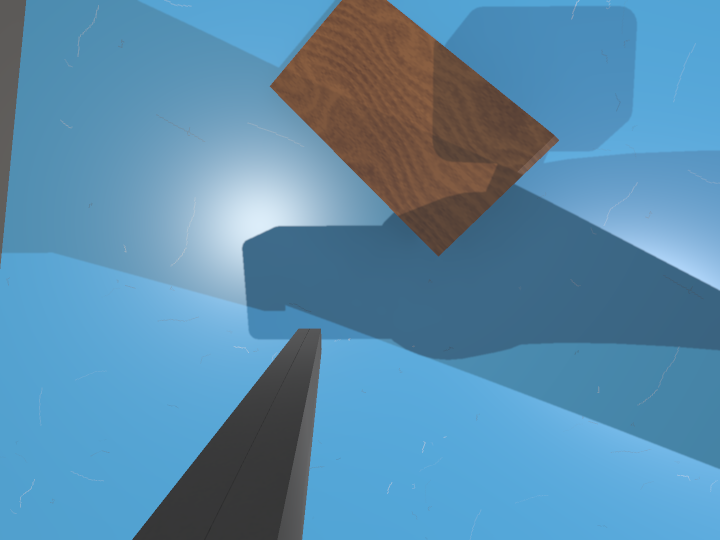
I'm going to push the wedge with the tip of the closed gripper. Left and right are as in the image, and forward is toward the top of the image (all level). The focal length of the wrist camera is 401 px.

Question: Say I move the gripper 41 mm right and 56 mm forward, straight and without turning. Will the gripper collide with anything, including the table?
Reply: Yes
